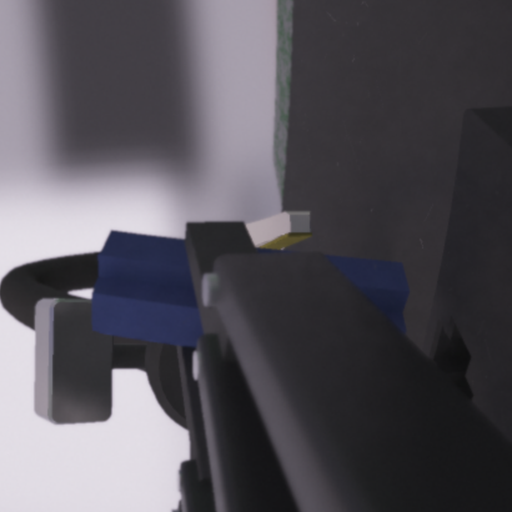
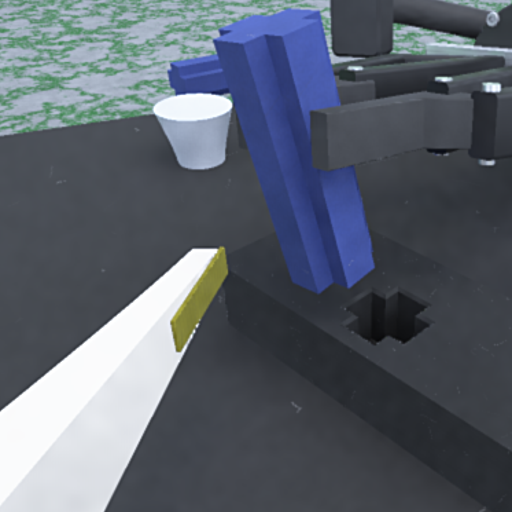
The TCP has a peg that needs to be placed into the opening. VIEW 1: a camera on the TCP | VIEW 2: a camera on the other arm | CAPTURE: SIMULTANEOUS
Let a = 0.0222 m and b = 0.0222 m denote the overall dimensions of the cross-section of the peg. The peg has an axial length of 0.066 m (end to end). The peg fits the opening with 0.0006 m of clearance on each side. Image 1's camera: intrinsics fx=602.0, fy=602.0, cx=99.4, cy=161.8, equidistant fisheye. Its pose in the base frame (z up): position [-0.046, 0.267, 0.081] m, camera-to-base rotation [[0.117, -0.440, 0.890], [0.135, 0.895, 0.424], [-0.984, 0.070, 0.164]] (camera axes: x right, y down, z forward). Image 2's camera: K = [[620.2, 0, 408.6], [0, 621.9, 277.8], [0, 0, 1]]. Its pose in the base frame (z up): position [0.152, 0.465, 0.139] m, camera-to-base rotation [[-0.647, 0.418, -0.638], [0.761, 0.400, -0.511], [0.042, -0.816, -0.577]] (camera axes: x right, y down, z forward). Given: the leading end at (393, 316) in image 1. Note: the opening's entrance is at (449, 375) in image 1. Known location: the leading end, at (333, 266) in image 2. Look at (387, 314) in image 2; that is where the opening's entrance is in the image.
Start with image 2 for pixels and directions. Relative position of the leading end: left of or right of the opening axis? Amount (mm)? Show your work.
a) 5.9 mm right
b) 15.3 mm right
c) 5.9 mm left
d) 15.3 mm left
Leading end at (333, 266), opening at (387, 314)
Gap along the axis ≈ 14.3 mm
Pushed straight in, it lands at (334, 306)
Its miss has a component of 52.1 px left
Scale that way ≈ 3.41 px/mm
Offset = 52.1 / 3.41 = 15.3 mm
=> d
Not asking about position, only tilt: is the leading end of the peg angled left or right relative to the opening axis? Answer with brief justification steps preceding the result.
Leading end at (333, 266)
50 mm back along its center line: (286, 95)
If it were straight, that would be at (327, 90)
The difference has a component of 40.6 px left
At about 4.29 px/mm, that's 40.6 / 4.29 = 9.5 mm
Its back end leans asin(9.5 / 50) = 11° that way, so its leading end points right
=> right
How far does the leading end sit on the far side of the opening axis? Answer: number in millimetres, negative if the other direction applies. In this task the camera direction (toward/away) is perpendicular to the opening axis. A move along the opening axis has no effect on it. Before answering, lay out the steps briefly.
Image 2: leading end at (333, 266), opening at (387, 314)
Image 1: leading end at (393, 316), opening at (449, 375)
Let g be the gap along the axis, d the offset away from image 2's camera, and s the offset to the right in image 2
s ≈ -15.3 mm
In image 2 it looks 13.1 mm out along the axis: 0.78 g + 0.62 d + 0.03 s = 13.1
In image 1 it looks 11.3 mm out along the axis: 0.93 g - 0.38 d + 0.03 s = 11.3
Solving: g = 14.3 mm, d = 3.9 mm
=> 3.9
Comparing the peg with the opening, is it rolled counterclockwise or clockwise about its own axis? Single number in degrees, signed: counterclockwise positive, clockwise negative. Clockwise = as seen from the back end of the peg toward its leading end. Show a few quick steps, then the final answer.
Across its leading end, its midline runs from (305, 288) to (359, 246)
Matched to the opening, that would run from (304, 287) to (360, 246)
So it's rolled about 1° counterclockwise
=> 1
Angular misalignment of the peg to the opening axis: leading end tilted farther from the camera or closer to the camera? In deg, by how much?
1 deg farther
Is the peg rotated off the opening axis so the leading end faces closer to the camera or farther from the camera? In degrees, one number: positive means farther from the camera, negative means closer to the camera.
1
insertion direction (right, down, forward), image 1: [0.98, -0.07, -0.16]
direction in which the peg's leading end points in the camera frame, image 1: [0.96, 0.10, -0.24]
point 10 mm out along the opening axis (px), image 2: (387, 286)
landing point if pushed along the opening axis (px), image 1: (450, 309)
